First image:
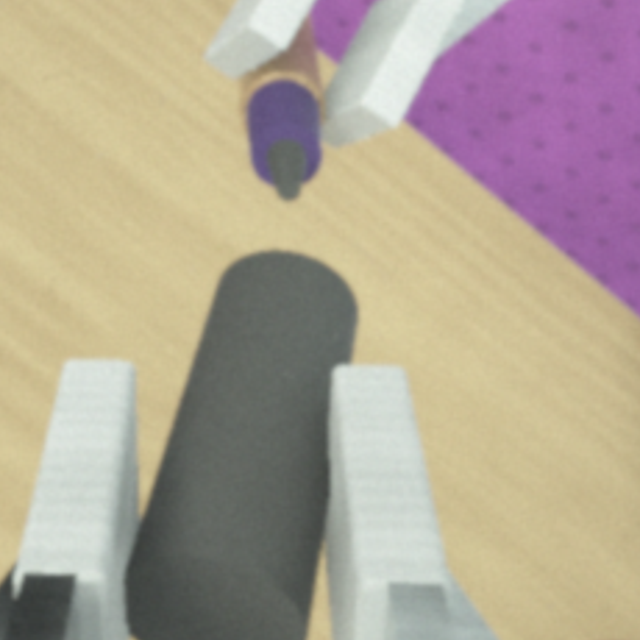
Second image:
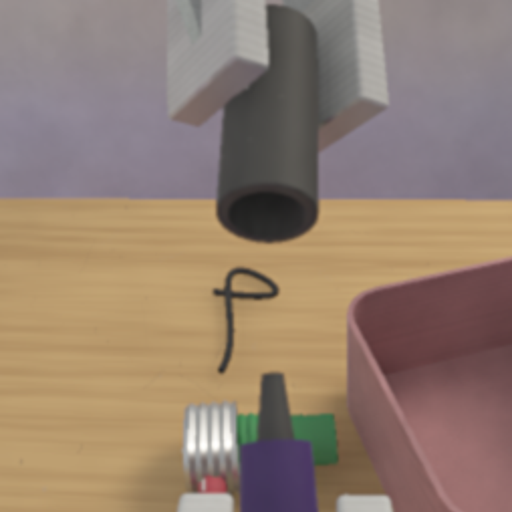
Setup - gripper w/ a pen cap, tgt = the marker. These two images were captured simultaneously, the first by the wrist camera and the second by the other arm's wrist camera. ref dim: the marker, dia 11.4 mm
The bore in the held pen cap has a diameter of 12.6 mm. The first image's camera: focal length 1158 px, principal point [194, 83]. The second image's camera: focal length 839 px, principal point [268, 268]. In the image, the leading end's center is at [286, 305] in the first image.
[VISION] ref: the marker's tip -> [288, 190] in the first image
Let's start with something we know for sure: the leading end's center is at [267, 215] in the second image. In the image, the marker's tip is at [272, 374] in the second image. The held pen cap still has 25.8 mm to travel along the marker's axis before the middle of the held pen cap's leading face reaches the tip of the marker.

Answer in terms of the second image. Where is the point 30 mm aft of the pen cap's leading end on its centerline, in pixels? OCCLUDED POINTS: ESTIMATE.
[271, 78]
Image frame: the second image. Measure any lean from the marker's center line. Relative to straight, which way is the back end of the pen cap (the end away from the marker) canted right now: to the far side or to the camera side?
Far side
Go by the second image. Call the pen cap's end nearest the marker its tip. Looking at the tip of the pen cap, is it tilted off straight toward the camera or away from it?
Toward
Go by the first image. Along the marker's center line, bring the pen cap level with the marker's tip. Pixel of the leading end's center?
[279, 197]
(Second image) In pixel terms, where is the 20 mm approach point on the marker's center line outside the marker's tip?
[266, 246]
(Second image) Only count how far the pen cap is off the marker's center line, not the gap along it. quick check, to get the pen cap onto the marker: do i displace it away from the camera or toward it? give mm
toward the camera, 1.6 mm
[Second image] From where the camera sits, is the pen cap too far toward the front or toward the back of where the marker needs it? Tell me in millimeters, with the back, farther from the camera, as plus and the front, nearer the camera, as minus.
+1.6 mm
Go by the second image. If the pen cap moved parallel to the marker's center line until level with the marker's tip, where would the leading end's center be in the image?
[275, 376]
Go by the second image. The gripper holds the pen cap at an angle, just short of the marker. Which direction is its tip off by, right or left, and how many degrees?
Left, 4 degrees
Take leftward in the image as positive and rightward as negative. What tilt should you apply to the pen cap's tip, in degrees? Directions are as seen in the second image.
-4°
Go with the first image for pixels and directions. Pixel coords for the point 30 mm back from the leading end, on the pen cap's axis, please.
[233, 524]
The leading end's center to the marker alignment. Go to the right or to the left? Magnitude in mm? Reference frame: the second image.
left, 0.4 mm
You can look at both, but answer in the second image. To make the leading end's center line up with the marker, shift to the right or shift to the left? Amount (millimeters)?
left, 0.4 mm
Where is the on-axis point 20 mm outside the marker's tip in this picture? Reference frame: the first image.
[295, 269]
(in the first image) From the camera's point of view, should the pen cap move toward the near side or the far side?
Toward the near side.
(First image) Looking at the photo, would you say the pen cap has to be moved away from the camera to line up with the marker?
No
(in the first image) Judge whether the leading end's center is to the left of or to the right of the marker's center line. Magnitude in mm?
left, 1.3 mm
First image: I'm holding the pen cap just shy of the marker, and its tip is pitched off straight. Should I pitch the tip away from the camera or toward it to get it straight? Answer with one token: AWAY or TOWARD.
AWAY
